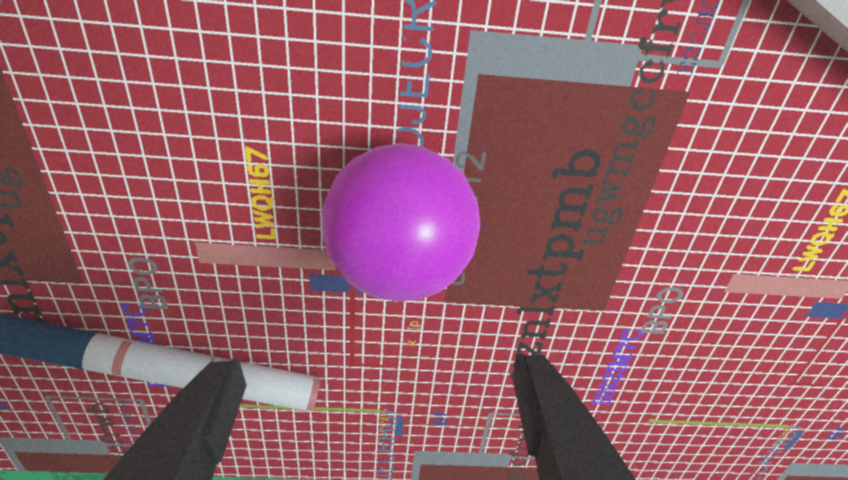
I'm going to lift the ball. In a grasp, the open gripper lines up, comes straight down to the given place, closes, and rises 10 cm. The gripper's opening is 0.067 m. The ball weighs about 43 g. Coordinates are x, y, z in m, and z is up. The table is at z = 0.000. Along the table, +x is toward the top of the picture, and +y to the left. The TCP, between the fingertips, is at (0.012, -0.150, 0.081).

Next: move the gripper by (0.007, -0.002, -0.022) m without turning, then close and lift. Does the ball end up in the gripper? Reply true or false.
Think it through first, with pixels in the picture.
Open fingertips: (267, 292) and (510, 287)
Their height above the table: 0.059 m
Way in: clear.
Between the pads: nothing. They close 0.008 m short of it.
Answer: false
